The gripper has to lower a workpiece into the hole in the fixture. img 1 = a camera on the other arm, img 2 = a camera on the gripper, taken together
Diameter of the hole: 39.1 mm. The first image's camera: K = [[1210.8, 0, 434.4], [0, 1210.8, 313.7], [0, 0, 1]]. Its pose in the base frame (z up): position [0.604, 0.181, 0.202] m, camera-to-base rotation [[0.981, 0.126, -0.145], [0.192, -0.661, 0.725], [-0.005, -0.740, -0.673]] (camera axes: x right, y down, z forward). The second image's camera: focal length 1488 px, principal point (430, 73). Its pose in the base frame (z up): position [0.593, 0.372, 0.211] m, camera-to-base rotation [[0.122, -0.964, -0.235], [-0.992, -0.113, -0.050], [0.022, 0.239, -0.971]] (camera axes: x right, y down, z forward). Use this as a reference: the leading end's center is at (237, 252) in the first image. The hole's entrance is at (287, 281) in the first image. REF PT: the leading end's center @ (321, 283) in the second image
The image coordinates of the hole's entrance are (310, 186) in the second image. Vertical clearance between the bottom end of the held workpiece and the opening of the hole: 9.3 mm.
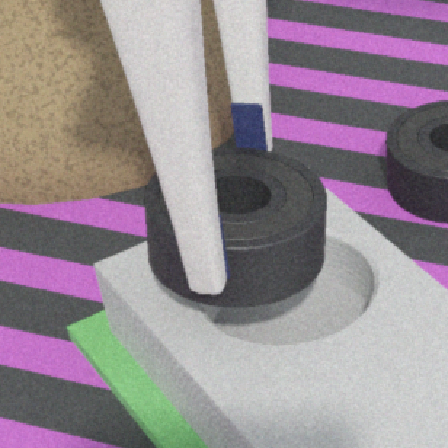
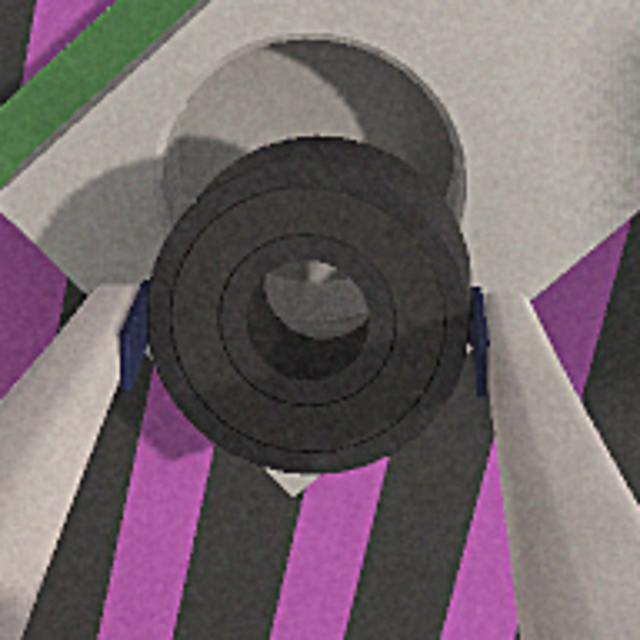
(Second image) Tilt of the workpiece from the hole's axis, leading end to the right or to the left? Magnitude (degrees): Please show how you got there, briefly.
Leading end at (321, 283)
10 mm back along its center line: (312, 307)
If it were straight, that would be at (317, 314)
The difference has a component of 6.3 px to the left
At about 8.33 px/mm, that's 6.3 / 8.33 = 0.8 mm
Its back end leans asin(0.8 / 10) = 5° that way, so its leading end points to the right
Answer: 5° right
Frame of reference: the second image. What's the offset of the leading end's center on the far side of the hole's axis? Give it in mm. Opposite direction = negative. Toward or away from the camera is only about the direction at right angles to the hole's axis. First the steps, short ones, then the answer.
The second image: leading end at (321, 283), hole at (310, 186)
The first image: leading end at (237, 252), hole at (287, 281)
Let g be the gap along the axis, d the offset away from the second image's camera, and s the offset to the right in the second image
s ≈ 3.4 mm
In the second image it looks 11.9 mm out along the axis: 0.32 g + 0.95 d - 0.03 s = 11.9
In the first image it looks 7.5 mm out along the axis: 0.76 g + 0.25 d - 0.6 s = 7.5
Solving: g = 9.4 mm, d = 9.5 mm
Answer: 9.5
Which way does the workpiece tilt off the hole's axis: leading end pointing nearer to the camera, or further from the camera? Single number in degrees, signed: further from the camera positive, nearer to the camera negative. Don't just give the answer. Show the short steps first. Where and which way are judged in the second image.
Leading end at (321, 283)
10 mm back along its center line: (312, 307)
If it were straight, that would be at (317, 314)
The difference has a component of 6.3 px nearer to the camera
At about 7.76 px/mm, that's 6.3 / 7.76 = 0.8 mm
Its back end leans asin(0.8 / 10) = 5° that way, so its leading end points further from the camera
Answer: 5
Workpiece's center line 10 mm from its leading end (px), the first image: (237, 215)
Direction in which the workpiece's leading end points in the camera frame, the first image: [-0.09, 0.77, 0.63]
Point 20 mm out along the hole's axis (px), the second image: (300, 238)
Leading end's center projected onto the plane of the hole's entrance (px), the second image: (325, 257)
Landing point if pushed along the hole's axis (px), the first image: (242, 285)
